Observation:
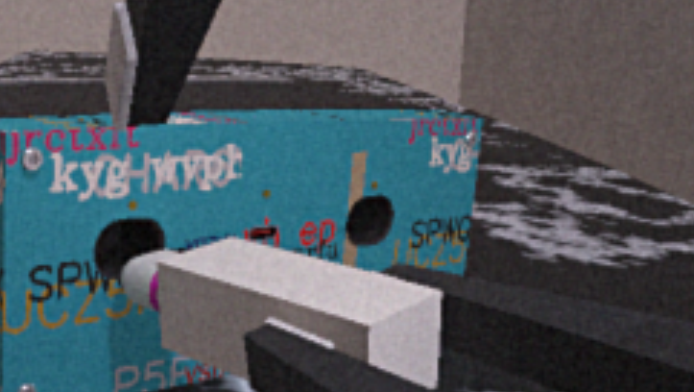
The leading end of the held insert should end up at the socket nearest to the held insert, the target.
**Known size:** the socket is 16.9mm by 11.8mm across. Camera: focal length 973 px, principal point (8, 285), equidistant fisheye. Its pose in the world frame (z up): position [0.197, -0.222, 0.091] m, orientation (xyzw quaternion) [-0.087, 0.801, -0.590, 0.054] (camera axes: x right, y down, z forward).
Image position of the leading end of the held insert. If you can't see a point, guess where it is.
(143, 274)
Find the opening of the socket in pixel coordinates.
(130, 248)
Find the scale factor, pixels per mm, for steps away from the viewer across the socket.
3.7
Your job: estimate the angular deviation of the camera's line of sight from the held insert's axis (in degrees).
42
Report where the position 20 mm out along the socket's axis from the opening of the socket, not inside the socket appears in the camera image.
(184, 272)
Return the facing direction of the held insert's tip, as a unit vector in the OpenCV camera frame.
[-0.53, -0.21, 0.82]
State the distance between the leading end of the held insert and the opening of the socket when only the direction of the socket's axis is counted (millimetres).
3.4
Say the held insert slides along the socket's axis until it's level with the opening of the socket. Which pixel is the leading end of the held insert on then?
(135, 270)
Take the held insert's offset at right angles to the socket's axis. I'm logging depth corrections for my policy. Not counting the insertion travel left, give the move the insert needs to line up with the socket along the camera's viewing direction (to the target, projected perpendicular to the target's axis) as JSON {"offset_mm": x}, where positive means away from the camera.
{"offset_mm": -3.7}
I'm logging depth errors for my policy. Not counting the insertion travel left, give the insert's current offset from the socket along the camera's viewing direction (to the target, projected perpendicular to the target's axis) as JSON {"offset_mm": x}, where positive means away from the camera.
{"offset_mm": 3.7}
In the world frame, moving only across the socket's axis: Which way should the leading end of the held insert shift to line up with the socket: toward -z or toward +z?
+z
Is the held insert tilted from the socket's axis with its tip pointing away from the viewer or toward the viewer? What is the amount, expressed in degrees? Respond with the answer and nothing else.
4° toward
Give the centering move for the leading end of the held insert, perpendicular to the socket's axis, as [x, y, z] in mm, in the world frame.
[1.3, 1.0, 5.1]
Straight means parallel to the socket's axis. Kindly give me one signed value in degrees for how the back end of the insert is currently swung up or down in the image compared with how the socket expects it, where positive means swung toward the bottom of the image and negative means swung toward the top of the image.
-5°
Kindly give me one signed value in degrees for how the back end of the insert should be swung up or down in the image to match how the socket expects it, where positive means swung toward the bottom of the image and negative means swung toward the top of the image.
+5°
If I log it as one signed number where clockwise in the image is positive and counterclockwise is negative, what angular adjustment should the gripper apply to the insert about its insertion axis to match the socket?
7°
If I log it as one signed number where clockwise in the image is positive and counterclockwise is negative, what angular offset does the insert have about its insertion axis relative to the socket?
-7°
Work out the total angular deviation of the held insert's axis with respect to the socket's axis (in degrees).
7
